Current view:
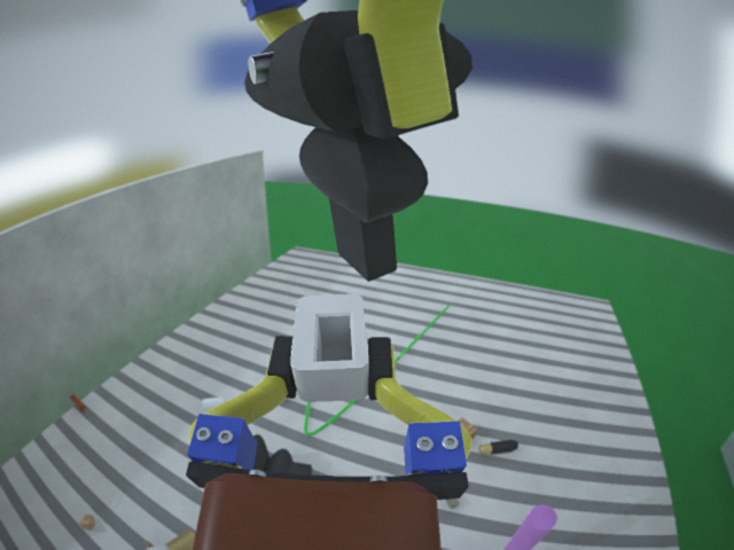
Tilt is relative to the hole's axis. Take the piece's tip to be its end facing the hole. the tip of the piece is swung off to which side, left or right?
right
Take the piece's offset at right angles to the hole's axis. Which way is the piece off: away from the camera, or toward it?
toward
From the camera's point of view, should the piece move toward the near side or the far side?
Toward the far side.
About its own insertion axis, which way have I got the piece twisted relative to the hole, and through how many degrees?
Counterclockwise, through 25.0 degrees.
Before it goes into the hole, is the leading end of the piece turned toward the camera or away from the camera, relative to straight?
toward
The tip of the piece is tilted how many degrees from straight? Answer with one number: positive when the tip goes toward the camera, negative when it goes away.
+3.0°
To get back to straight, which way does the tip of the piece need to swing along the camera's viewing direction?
Away from the camera
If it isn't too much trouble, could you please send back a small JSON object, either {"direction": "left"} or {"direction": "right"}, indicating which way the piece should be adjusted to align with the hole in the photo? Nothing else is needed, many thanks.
{"direction": "left"}
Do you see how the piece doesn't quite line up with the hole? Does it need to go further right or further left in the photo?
It needs to go further left.
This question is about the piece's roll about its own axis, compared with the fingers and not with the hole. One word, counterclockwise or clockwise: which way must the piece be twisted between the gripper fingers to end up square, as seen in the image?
clockwise
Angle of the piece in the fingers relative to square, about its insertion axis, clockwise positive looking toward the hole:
-4.2°
